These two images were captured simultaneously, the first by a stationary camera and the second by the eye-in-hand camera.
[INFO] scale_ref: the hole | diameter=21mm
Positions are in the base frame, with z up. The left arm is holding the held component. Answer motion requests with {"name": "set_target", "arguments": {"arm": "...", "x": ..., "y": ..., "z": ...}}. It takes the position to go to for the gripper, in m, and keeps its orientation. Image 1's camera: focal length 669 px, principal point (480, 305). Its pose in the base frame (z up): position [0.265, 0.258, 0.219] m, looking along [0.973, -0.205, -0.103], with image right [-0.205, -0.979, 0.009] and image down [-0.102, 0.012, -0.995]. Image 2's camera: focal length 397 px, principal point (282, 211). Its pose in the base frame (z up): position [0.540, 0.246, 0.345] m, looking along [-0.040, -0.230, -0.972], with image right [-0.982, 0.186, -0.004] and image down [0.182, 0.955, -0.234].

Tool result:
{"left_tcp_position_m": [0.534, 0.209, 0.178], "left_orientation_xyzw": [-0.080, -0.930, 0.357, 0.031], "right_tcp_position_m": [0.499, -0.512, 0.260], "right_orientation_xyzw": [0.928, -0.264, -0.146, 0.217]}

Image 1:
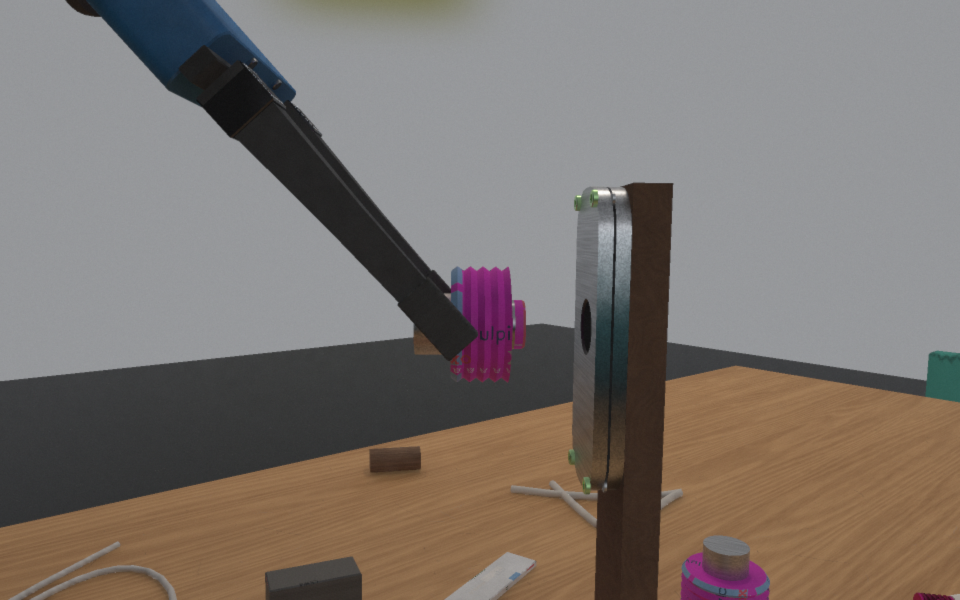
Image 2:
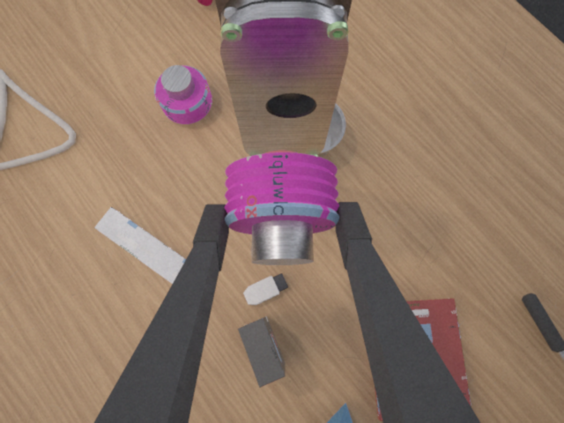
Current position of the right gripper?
[0.499, -0.512, 0.260]

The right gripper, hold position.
{"name": "set_target", "arguments": {"arm": "right", "x": 0.499, "y": -0.512, "z": 0.260}}
